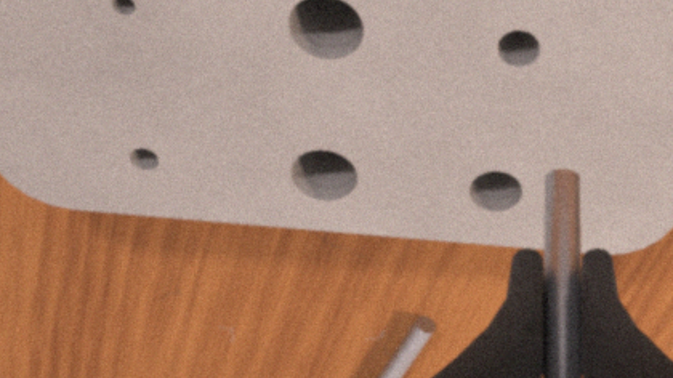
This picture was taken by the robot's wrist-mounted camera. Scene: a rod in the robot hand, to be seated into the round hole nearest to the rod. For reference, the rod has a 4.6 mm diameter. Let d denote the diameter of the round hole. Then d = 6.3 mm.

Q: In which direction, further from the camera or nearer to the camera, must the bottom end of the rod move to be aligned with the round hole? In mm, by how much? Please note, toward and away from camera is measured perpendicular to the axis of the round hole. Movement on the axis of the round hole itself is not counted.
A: Further, 0.3 mm
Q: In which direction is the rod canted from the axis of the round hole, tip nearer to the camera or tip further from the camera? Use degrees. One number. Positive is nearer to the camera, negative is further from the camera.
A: 19
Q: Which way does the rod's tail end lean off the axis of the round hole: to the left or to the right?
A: Left
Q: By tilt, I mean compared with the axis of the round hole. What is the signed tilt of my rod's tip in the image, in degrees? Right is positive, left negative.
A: 3°
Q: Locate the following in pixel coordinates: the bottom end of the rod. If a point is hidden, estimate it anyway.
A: (562, 178)
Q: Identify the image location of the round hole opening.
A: (518, 49)
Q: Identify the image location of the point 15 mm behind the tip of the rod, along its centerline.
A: (562, 283)
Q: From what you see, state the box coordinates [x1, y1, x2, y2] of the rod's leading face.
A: [544, 169, 580, 187]
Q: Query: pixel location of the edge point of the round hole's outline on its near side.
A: (517, 31)
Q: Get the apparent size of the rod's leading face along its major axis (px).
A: 35 px
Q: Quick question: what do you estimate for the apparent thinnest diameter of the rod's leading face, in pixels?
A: 18 px
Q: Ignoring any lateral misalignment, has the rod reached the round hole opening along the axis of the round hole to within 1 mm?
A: No
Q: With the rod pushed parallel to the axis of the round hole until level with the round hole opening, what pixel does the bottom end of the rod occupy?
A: (552, 46)
